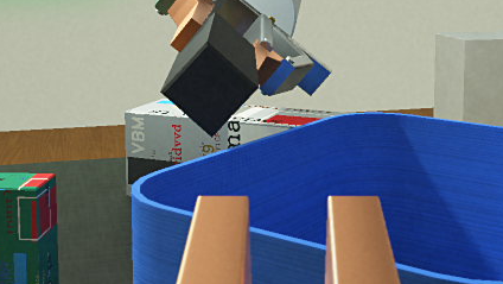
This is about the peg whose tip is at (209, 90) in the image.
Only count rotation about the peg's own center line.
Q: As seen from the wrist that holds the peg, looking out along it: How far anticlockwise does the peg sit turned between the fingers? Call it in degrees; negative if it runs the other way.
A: 4
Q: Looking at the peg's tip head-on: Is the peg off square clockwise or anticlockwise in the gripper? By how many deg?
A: 4° clockwise
